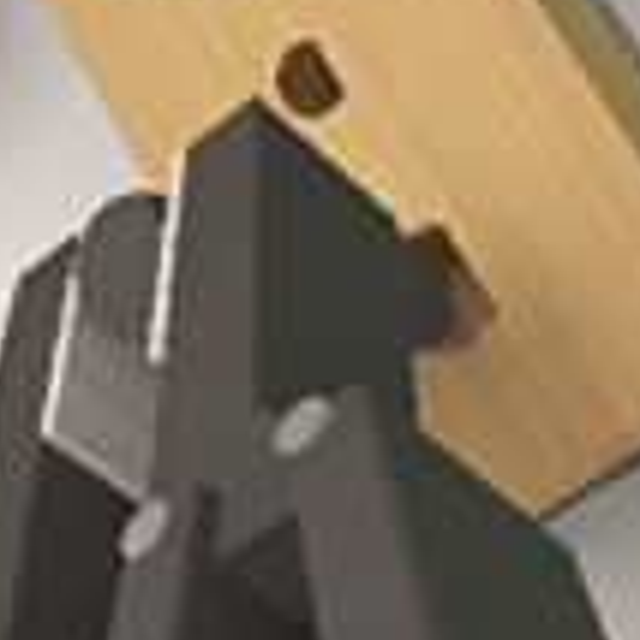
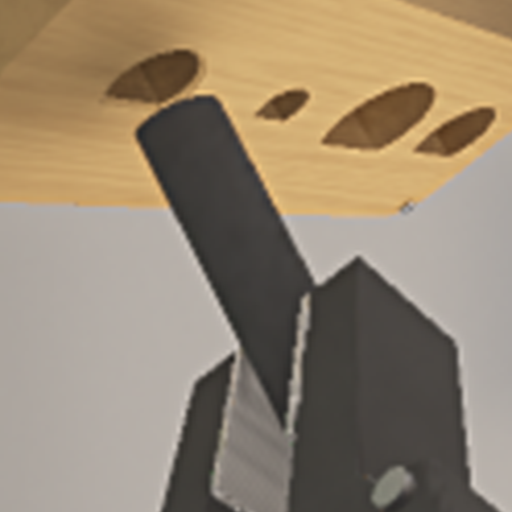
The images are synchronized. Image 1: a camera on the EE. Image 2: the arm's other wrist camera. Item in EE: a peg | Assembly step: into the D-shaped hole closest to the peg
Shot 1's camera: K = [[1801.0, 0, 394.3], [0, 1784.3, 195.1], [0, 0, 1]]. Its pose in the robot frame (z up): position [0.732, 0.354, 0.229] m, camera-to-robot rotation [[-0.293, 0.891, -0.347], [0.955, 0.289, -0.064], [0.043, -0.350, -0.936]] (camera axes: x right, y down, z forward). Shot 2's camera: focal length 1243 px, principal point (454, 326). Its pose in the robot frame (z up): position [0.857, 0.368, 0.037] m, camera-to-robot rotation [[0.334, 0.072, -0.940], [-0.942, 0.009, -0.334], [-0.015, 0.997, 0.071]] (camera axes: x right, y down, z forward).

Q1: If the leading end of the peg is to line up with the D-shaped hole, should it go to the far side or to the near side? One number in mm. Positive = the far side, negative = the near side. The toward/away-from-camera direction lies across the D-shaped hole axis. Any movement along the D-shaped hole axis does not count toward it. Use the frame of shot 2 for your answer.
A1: +1

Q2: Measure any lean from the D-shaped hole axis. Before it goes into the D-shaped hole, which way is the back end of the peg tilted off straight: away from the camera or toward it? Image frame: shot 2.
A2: The back end is tilted 4° away from the camera.

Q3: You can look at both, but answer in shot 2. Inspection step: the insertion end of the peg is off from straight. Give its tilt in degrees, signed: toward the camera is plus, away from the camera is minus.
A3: 4°

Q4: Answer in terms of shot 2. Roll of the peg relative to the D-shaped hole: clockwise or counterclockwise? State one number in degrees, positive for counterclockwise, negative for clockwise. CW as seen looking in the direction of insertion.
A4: -2

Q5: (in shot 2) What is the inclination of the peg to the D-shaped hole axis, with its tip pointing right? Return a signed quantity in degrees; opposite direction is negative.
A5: +2

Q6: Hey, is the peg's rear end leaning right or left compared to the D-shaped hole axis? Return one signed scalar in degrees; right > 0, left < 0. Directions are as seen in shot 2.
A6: -2
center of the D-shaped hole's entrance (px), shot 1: (437, 286)
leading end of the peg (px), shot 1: (409, 295)
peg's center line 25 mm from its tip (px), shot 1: (312, 285)
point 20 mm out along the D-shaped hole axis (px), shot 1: (361, 289)
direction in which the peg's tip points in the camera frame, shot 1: [0.44, 0.10, 0.90]
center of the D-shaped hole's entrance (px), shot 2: (155, 86)
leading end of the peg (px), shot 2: (177, 121)
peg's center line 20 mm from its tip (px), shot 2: (236, 237)
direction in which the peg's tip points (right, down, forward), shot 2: [-0.47, -0.87, 0.14]
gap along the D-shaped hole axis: 7 mm
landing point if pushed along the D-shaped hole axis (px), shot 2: (155, 82)
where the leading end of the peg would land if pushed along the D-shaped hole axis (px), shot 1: (436, 294)

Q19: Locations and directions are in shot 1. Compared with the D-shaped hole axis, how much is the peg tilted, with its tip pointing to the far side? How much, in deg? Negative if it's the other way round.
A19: +2

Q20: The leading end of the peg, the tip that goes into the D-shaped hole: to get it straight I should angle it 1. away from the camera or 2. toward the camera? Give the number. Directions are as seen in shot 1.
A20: 2
